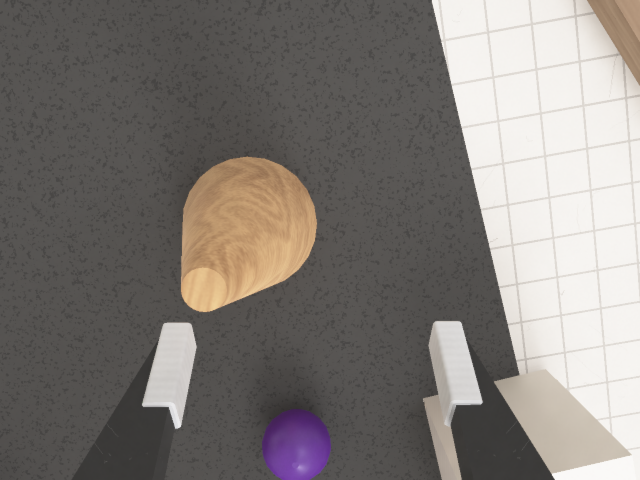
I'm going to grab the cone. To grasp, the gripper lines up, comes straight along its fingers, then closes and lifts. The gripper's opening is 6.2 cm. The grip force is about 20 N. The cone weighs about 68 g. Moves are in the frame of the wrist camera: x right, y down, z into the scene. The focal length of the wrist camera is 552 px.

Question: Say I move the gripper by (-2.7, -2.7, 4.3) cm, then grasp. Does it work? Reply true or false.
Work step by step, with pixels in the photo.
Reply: Open fingertips: (141, 233) and (324, 233)
Their height above the table: 5.2 cm
Way in: clear.
The fingers overlap it by 3.7 cm from their tips.
Width at the pads: 3.4 cm
Once gripped, the pads press on it about 15° from head-on.
Weight: about 68 g
Center of mass: (240, 237)
The pads can hold that.
Answer: true

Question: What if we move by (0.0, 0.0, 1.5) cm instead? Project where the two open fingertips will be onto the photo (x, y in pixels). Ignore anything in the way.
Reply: (206, 325) and (419, 324)

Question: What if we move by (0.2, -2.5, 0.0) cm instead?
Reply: (202, 240) and (438, 239)

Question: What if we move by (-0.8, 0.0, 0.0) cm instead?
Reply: (164, 334) and (400, 333)

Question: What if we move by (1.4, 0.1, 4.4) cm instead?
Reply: (265, 314) and (446, 313)

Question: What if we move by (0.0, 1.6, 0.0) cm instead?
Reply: (194, 395) and (430, 394)

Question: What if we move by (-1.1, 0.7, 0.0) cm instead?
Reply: (153, 363) and (389, 361)

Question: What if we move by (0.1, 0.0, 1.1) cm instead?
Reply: (206, 328) and (425, 327)

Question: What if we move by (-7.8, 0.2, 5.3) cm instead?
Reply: (9, 315) and (183, 314)
